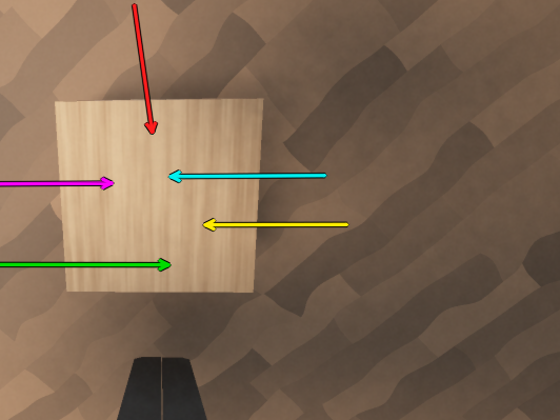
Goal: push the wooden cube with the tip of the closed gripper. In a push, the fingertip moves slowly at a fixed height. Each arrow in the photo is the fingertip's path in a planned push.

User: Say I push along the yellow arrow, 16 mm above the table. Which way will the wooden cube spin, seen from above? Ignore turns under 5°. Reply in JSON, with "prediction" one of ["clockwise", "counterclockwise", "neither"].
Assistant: {"prediction": "clockwise"}
